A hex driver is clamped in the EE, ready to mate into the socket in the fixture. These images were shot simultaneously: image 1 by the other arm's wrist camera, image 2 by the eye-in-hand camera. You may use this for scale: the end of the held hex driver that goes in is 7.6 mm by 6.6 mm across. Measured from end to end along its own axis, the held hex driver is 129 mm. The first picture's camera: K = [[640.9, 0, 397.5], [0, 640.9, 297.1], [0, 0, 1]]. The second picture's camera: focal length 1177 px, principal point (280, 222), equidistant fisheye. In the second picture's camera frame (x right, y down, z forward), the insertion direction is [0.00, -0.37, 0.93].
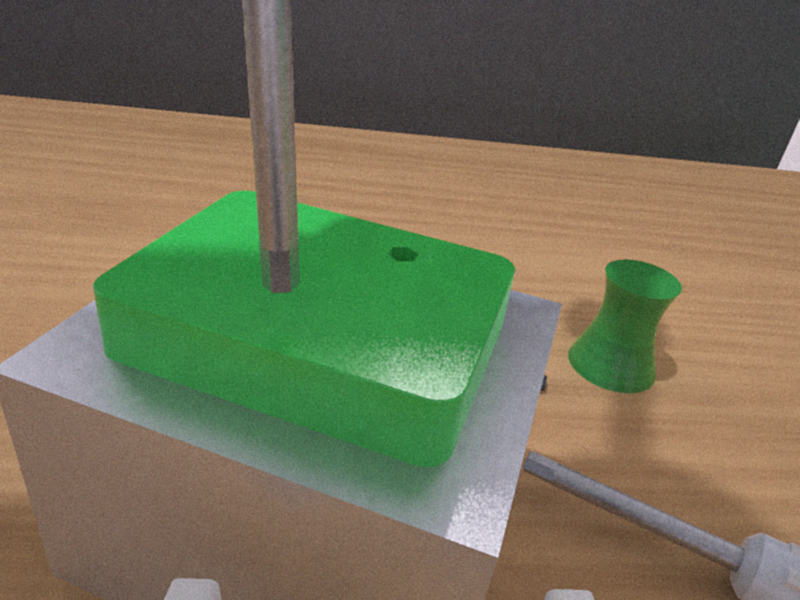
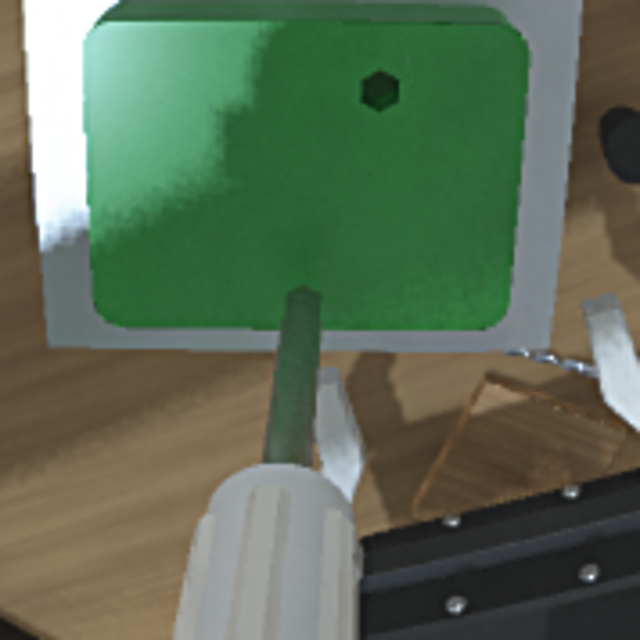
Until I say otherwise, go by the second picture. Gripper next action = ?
Tilt the hex driver's back end 3° right, pivoting on its tip. Shift the hex driver 19 mm right and 37 mm towards the camera. Then guide it straight in.
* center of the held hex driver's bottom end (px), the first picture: (281, 285)
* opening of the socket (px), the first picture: (403, 254)
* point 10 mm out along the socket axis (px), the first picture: (407, 219)
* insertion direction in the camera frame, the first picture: [-0.11, 0.84, 0.54]
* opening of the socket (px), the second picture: (380, 91)
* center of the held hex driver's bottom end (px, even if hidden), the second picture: (303, 301)
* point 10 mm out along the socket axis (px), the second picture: (384, 105)
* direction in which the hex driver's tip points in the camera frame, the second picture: [0.06, -0.37, 0.93]
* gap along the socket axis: 8 mm
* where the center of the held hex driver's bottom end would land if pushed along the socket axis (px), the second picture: (303, 284)
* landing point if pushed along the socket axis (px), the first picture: (280, 317)
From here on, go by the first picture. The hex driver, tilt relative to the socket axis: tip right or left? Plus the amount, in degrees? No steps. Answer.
right, 3°
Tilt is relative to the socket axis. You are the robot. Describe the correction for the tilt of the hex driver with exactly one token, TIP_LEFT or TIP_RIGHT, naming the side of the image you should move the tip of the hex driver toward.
TIP_LEFT
